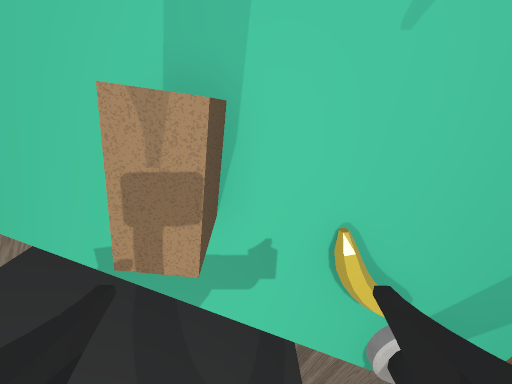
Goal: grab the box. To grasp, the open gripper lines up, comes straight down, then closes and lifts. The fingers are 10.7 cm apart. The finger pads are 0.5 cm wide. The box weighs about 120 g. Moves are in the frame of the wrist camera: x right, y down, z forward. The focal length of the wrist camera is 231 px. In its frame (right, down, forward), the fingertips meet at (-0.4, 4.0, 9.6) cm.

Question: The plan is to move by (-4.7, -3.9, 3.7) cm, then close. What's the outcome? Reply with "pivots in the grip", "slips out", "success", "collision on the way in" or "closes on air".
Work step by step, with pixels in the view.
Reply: Open fingertips: (71, 192) and (259, 195)
Their height above the table: 7.7 cm
Way in: clear.
The fingers overlap it by 0.9 cm from their tips.
Width at the pads: 5.1 cm
Once gripped, the pads press on it about 5° from head-on.
Weight: about 120 g
Center of mass: (178, 173), 0.3 cm horizontally from the middle of where it's gripped
The pads can hold that.
Answer: success
